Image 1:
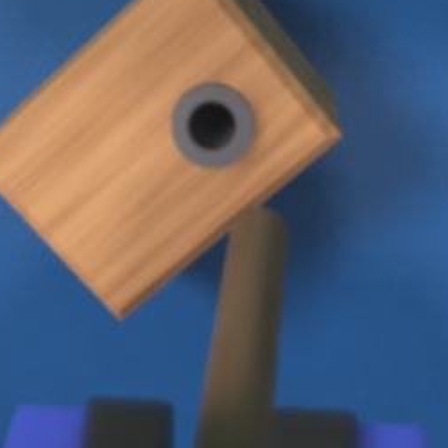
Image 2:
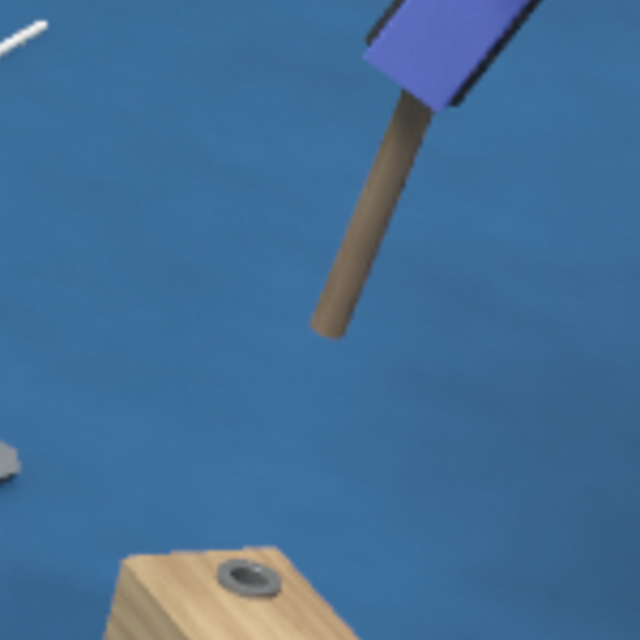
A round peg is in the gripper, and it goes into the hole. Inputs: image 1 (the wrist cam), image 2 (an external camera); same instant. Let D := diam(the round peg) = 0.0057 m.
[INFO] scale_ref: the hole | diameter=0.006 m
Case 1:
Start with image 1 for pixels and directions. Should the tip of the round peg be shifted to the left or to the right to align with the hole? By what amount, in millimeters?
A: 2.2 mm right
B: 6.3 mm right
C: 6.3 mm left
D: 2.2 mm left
C
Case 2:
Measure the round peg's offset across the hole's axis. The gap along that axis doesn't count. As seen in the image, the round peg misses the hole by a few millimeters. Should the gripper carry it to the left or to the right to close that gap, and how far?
To the left, 6.3 mm
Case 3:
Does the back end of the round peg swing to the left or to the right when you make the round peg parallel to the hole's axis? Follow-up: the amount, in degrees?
right, 2°
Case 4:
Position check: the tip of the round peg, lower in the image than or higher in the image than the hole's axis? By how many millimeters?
lower, 1.6 mm
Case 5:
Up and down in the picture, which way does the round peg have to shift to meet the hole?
Up
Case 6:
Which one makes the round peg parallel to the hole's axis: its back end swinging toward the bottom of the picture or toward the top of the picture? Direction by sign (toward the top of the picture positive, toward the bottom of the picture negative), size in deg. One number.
7
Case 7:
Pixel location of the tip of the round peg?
[259, 234]
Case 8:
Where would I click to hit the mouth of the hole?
[212, 127]
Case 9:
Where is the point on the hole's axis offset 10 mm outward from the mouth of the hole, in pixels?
[209, 144]
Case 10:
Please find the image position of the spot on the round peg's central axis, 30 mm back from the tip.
[240, 382]
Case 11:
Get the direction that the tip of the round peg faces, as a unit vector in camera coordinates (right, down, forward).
[0.04, -0.55, 0.84]
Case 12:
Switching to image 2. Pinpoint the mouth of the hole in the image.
[249, 575]
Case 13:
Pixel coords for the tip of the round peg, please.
[327, 328]
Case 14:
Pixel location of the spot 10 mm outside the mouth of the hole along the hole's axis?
[263, 522]
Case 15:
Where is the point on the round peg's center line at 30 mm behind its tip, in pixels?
[392, 165]
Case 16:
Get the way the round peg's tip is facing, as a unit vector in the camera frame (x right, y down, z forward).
[-0.24, 0.82, 0.53]
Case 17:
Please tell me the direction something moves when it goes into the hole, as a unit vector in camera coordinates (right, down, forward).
[-0.14, 0.87, 0.47]
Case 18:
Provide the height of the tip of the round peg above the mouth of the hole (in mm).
42.9 mm
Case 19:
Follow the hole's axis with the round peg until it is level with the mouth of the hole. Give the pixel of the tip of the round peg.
[267, 562]
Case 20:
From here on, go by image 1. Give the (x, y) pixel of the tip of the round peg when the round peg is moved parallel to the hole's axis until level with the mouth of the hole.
[262, 140]
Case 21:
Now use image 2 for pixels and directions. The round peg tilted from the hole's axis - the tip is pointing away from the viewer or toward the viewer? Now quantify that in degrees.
away, 3°
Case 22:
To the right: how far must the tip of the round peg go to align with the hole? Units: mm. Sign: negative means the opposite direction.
-2.2
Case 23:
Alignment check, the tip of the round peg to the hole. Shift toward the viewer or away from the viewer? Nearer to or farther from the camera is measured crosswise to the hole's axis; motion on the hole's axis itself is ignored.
toward
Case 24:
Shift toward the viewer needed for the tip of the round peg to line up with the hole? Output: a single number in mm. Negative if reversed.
6.1
